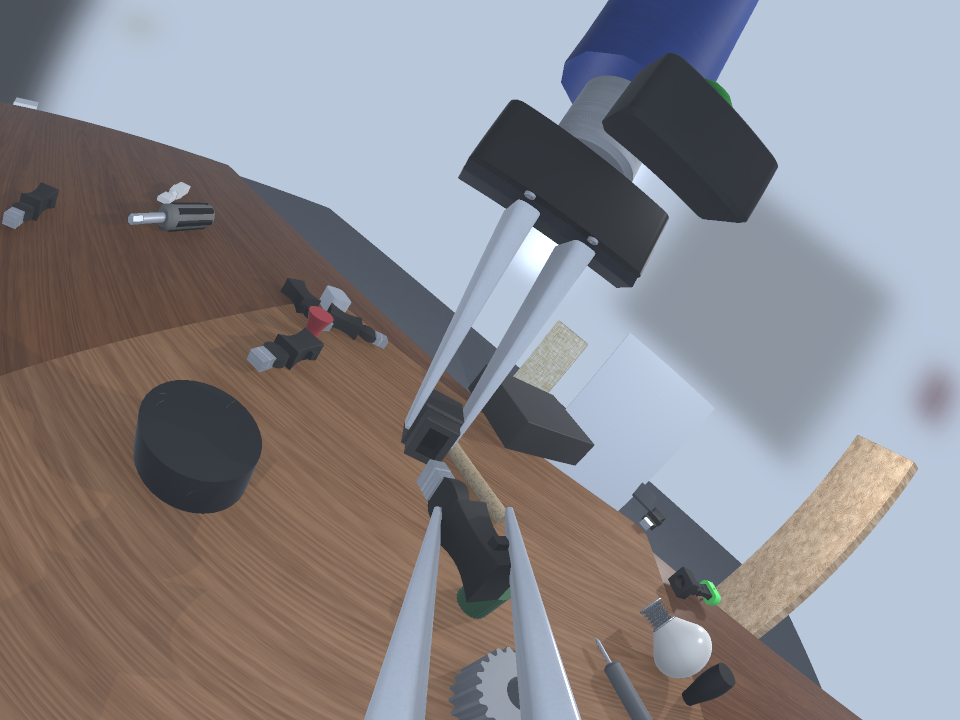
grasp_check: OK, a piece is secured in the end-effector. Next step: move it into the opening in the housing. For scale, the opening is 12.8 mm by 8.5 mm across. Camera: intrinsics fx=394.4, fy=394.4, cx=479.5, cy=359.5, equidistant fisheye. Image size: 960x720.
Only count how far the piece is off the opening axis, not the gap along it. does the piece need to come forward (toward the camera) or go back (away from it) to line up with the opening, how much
forward, 3.8 mm

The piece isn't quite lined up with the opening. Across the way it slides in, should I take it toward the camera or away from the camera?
toward

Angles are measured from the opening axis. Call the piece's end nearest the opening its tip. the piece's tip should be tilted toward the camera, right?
no

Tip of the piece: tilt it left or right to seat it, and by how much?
Right by 22°

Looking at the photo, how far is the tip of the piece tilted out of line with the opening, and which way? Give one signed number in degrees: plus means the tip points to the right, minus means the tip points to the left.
-22°

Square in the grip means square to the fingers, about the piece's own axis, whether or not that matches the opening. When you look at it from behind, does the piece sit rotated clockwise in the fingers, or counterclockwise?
clockwise

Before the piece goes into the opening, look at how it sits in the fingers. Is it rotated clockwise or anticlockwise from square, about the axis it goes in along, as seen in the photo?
It's rotated clockwise from square.

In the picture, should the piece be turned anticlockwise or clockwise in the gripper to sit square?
anticlockwise
